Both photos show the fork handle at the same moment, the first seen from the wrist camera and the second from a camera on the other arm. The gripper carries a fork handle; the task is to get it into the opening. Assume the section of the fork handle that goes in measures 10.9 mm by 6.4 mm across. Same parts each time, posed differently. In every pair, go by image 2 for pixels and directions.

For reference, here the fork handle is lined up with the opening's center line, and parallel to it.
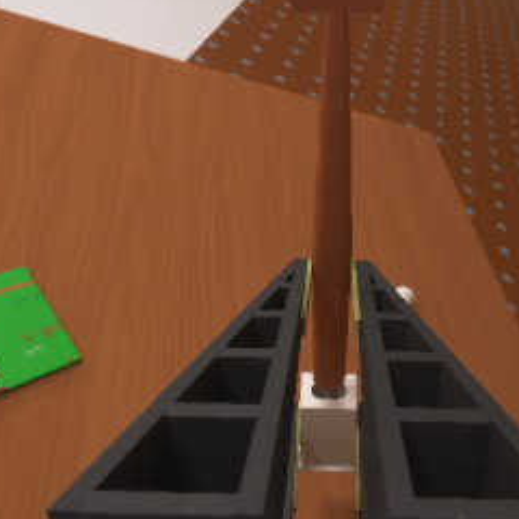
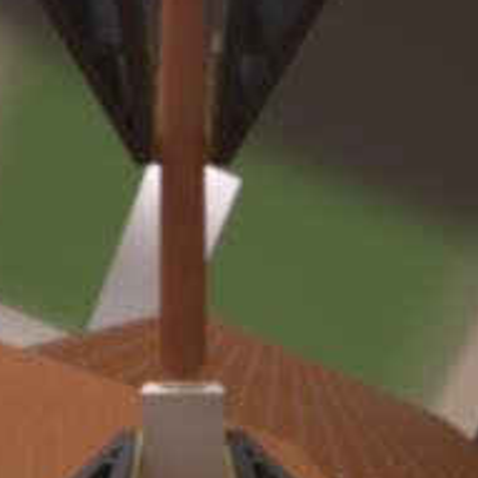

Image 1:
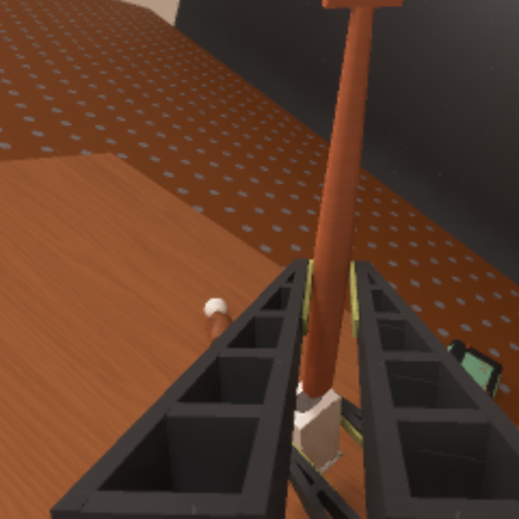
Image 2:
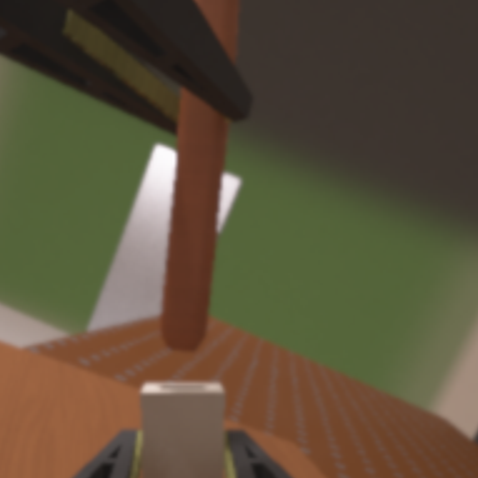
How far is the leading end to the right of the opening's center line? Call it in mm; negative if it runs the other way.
-0.4

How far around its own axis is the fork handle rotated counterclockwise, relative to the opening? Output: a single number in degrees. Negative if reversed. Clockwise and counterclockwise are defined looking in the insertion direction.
-14

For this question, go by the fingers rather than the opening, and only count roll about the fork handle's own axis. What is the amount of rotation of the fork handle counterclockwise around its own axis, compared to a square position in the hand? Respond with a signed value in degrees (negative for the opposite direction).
+31

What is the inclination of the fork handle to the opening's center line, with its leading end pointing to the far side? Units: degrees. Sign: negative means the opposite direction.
0

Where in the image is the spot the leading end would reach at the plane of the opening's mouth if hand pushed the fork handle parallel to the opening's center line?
(181, 390)

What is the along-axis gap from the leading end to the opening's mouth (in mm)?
9.1 mm
